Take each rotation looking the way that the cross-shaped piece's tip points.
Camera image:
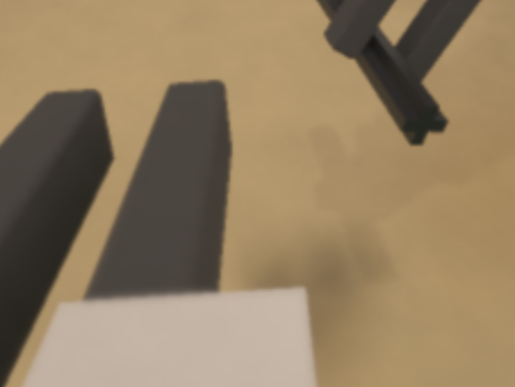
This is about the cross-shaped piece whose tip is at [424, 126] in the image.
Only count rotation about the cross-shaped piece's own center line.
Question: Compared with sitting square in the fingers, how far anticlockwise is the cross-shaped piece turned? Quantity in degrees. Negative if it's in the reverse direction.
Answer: -21
